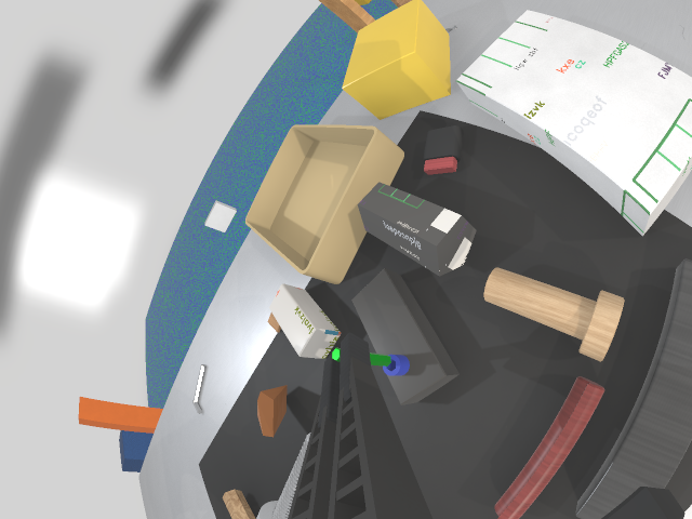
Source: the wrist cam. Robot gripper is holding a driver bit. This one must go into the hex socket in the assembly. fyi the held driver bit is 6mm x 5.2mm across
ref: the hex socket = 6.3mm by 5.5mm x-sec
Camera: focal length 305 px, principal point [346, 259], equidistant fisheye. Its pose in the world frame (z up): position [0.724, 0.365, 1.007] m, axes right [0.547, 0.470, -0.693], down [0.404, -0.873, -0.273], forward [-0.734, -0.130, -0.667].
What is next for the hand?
Swing the driver bit's tail end 3° down in the image and 4° towards the camera, pivoting on its tip. Roll it 11° clockwise, as seen from its tail end. Shift the driver bit 2 mm down in the image and 2 mm towards the camera. Then push it straight in.
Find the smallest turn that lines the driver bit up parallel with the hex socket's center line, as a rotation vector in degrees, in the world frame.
[0, 5, 0]
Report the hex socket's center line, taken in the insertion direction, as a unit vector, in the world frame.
[0.00, 0.00, -1.00]
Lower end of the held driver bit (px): [387, 360]
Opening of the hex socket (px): [391, 365]
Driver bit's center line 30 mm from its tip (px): [340, 354]
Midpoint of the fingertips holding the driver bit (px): [345, 353]
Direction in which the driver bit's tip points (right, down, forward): [0.74, 0.30, 0.60]
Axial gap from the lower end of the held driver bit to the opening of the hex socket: 1 mm
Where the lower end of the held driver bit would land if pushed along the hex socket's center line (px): [388, 360]
